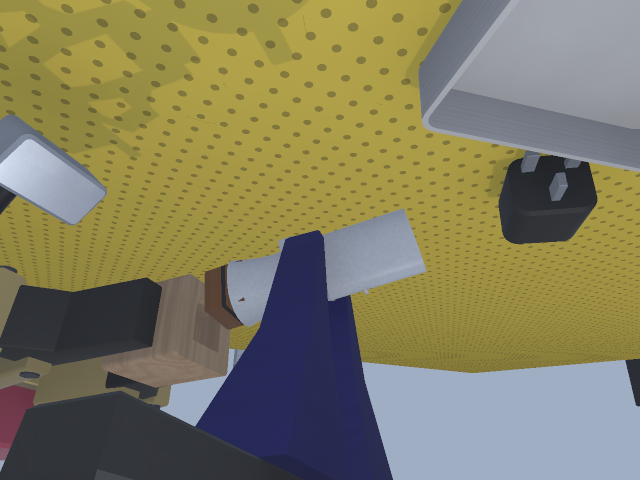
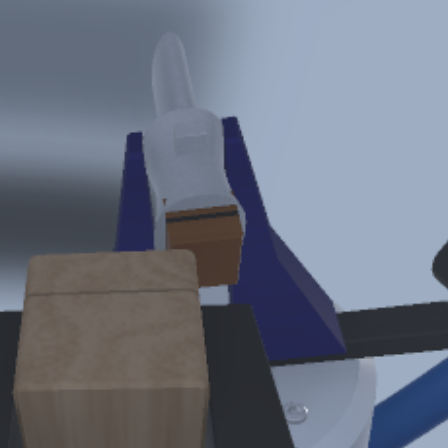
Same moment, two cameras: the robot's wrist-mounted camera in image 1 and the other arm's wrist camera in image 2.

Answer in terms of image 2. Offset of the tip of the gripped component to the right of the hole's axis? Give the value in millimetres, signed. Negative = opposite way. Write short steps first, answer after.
Tip at x=205, y=265, hole at x=112, y=314
Gap along the axis ≈ 11.6 mm
Pushed straight in, it lands at x=211, y=316
Its miss has a component of 98.4 px right
Scale that way ≈ 7.01 px/mm
Offset = 98.4 / 7.01 = 14.0 mm
Answer: 14.0
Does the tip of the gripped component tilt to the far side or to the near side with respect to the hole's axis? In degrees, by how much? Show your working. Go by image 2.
Tip at x=205, y=265
30 mm back along its center line: x=181, y=139
If it were straight, that would be at x=192, y=158
The difference has a component of 20.7 px to the near side
At about 5.01 px/mm, that's 20.7 / 5.01 = 4.1 mm
Its rear end leans asin(4.1 / 30) = 8° that way, so its tip points to the far side
Answer: 8 degrees to the far side
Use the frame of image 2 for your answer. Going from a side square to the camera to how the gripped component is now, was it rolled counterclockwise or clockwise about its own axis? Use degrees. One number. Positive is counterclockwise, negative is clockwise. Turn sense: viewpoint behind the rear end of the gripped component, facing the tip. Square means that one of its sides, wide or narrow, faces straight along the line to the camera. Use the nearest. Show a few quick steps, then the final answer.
Across its tip, its midline runs from x=171, y=268 to x=239, y=261
Square to the camera, that would run from x=172, y=272 to x=239, y=257
So it's rolled about 10° counterclockwise
Answer: 10
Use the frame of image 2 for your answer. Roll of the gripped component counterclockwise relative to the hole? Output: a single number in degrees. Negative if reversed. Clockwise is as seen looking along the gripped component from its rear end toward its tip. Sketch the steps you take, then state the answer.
Across its tip, its midline runs from x=171, y=268 to x=239, y=261
Matched to the hole, that would run from x=171, y=268 to x=239, y=262
So it's rolled about 2° clockwise
Answer: -2
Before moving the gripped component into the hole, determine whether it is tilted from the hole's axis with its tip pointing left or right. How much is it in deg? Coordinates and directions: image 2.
4 degrees right
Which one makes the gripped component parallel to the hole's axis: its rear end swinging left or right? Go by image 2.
right
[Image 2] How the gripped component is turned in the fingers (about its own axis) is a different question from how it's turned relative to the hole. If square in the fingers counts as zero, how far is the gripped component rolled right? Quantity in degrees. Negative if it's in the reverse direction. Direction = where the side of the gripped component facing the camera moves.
5
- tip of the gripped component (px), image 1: x=215, y=301
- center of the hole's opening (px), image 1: x=208, y=325
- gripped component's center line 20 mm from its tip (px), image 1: x=292, y=276
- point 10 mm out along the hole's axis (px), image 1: x=240, y=319
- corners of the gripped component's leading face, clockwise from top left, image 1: x=204, y=273, x=225, y=292, x=226, y=328, x=204, y=311
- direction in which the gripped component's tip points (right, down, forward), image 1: [-0.94, 0.31, 0.15]
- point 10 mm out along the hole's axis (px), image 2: x=113, y=269
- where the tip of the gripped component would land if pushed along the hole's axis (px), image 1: x=175, y=310
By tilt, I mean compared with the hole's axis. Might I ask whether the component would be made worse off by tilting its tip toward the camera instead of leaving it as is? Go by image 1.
Yes
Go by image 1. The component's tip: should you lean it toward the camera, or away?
away
